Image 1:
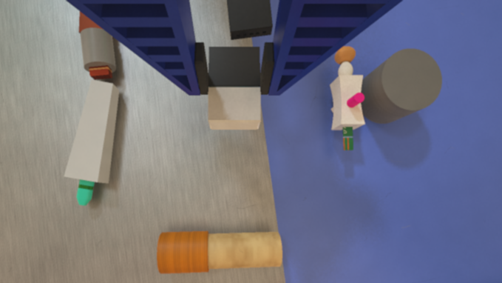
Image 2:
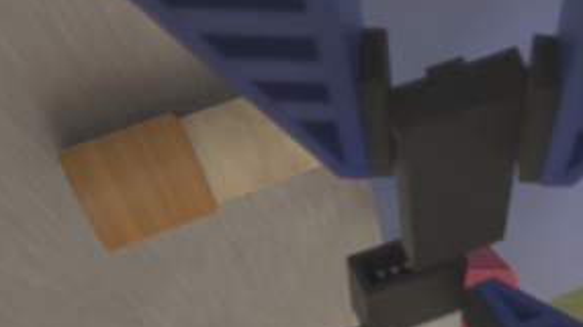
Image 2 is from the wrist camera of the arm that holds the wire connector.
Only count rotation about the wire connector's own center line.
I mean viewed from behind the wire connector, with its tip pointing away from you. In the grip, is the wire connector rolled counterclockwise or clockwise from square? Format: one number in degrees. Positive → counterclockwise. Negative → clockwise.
24
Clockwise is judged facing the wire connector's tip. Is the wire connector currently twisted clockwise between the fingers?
Yes
